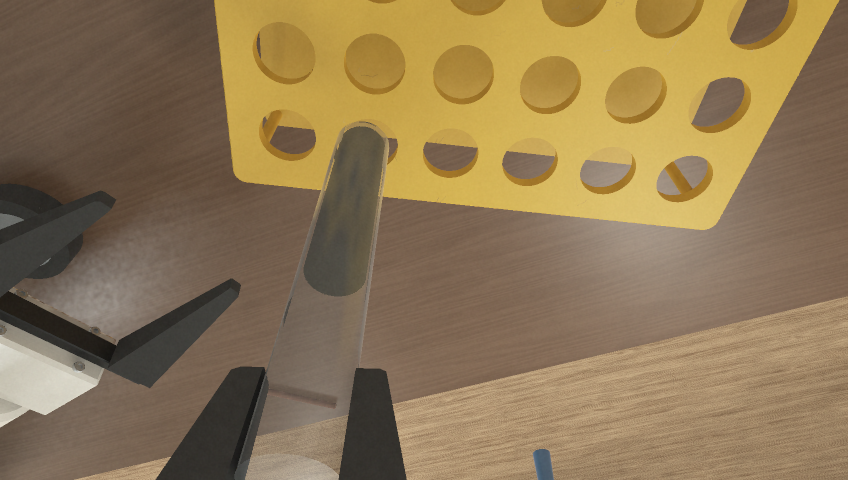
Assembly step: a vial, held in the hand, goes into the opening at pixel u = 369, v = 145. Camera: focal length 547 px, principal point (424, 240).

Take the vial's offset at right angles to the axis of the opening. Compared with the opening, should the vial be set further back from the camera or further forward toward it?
Further back
